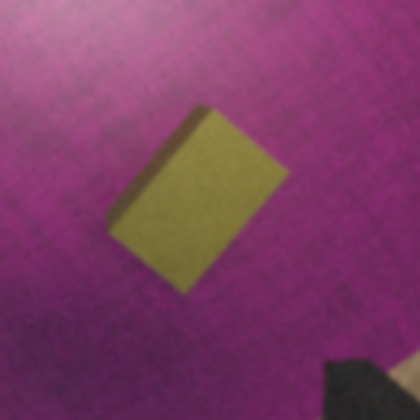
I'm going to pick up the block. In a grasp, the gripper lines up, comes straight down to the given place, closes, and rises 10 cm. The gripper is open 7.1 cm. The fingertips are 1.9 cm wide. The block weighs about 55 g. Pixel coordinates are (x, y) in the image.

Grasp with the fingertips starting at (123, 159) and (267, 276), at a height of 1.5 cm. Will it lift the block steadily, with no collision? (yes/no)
yes
